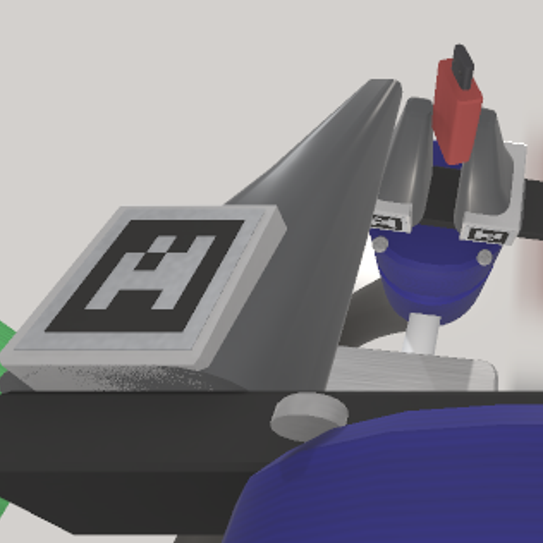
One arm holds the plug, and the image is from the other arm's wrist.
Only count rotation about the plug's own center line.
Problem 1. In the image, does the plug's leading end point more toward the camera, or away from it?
toward
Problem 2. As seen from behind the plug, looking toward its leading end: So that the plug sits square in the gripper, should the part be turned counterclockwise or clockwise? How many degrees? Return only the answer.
counterclockwise, 27°
